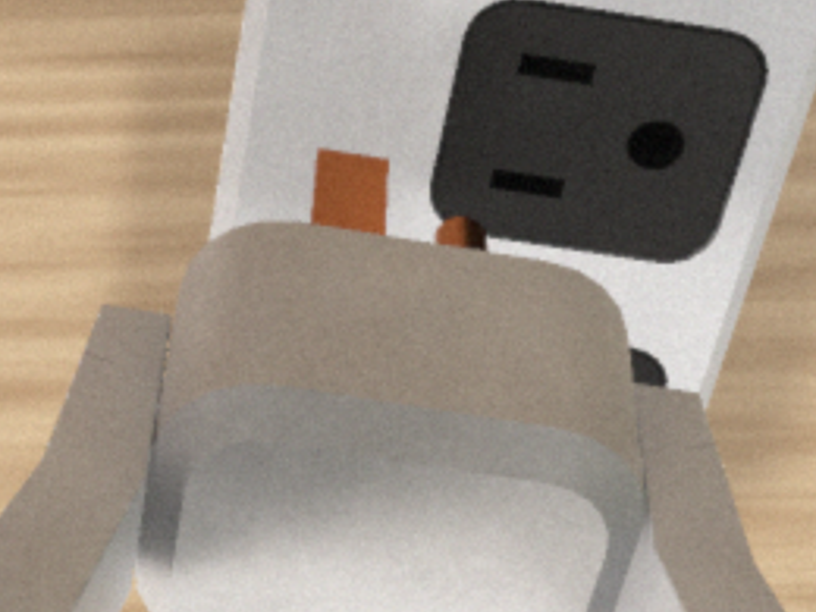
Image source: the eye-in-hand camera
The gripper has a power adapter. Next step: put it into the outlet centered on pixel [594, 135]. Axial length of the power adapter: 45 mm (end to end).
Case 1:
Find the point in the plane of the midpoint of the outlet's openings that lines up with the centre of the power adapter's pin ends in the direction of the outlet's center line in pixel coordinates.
(397, 151)

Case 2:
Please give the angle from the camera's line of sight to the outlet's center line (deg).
31°

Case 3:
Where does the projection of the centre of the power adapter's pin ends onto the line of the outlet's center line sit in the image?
(604, 208)

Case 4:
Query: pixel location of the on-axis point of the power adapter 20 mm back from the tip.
(391, 364)

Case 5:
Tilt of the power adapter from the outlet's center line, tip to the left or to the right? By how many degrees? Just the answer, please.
Right, 1°

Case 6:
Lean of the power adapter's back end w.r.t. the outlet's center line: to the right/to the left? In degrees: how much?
Left, 1°

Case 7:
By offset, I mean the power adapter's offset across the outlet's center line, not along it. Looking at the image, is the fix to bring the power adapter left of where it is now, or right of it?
The fix is to bring it right.

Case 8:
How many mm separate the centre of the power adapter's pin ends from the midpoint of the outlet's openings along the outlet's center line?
12.6 mm

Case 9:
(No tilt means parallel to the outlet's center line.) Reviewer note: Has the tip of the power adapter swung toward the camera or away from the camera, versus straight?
The tip has swung 2° toward the camera.

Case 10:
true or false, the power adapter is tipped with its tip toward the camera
true

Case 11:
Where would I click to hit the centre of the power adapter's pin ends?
(396, 224)

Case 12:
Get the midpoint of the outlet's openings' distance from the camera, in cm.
20.2 cm
